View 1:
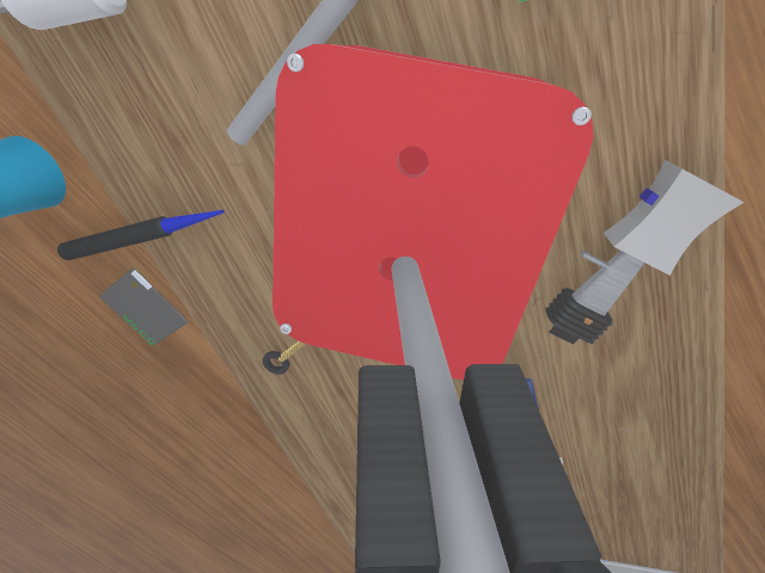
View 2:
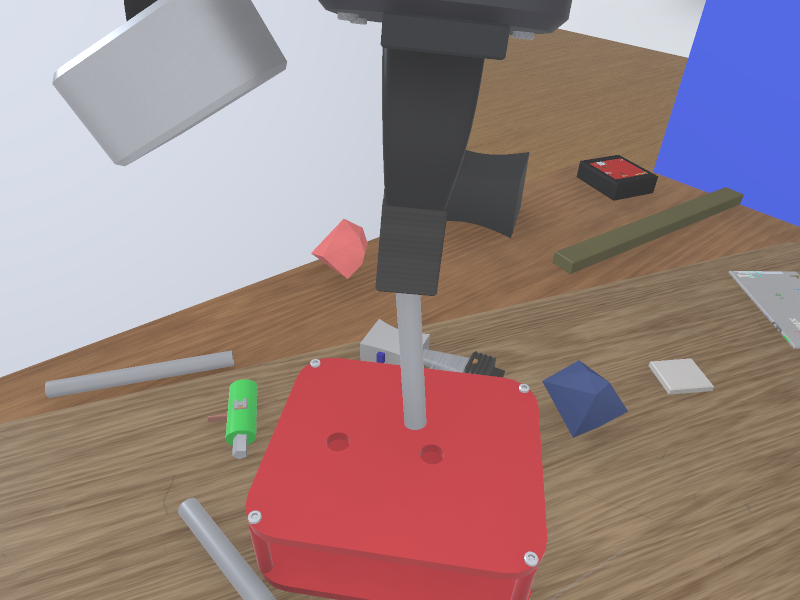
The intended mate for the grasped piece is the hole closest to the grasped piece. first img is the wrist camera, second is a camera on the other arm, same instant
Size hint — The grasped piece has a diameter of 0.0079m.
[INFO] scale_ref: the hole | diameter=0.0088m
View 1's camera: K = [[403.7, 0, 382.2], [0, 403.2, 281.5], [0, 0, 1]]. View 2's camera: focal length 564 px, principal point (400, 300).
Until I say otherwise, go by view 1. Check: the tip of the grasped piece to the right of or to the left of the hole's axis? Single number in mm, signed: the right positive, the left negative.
3.7
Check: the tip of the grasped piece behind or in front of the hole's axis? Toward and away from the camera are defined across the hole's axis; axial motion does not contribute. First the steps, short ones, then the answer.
View 1: tip at (404, 268), hole at (392, 269)
View 2: tip at (415, 422), hole at (431, 454)
Let g be the gap along the axis, d the offset away from view 1's camera, and s the offset to the right in view 1
s ≈ 3.7 mm
In view 1 it looks -1.2 mm out along the axis: 0.49 g + 0.87 d - 0.03 s = -1.2
In view 2 it looks 10.2 mm out along the axis: 0.62 g - 0.08 d + 0.78 s = 10.2
Solving: g = 10.8 mm, d = -7.4 mm
Answer: in front
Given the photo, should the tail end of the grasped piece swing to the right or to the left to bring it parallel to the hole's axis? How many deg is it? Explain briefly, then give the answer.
Tip at (404, 268)
50 mm back along its center line: (429, 379)
If it were straight, that would be at (373, 393)
The difference has a component of 49.2 px to the right
At about 5.48 px/mm, that's 49.2 / 5.48 = 9.0 mm
Its tail end leans asin(9.0 / 50) = 10° that way, so its tip points to the left
Answer: left, 10 degrees
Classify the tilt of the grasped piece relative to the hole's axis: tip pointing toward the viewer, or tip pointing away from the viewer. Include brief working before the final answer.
Tip at (404, 268)
50 mm back along its center line: (429, 379)
If it were straight, that would be at (373, 393)
The difference has a component of 24.6 px toward the viewer
At about 4.01 px/mm, that's 24.6 / 4.01 = 6.1 mm
Its tail end leans asin(6.1 / 50) = 7° that way, so its tip points away from the viewer
Answer: away
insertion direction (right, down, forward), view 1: [0.17, -0.49, 0.85]
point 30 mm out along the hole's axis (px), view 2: (437, 396)
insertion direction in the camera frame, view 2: [-0.02, 0.80, 0.59]
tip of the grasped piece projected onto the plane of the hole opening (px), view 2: (414, 442)
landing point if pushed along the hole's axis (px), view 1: (409, 253)
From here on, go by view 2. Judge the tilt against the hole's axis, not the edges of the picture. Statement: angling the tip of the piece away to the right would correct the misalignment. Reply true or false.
false
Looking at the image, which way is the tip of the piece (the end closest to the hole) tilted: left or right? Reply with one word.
right
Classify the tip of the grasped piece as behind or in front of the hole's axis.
behind
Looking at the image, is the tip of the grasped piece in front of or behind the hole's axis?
behind
